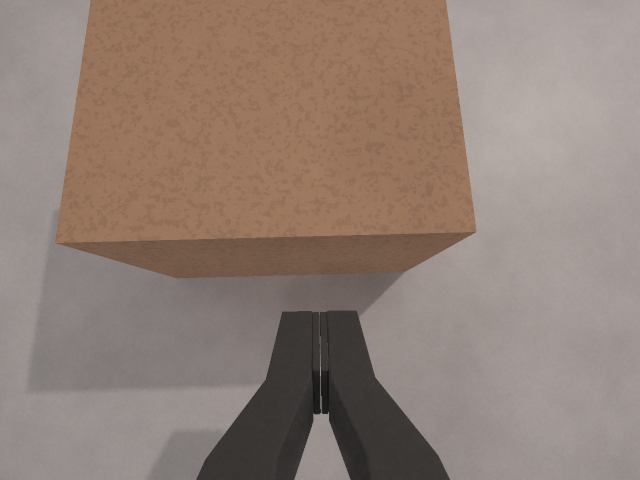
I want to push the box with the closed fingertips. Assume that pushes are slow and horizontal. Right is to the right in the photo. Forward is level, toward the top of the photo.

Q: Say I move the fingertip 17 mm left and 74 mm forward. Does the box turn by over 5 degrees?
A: No.
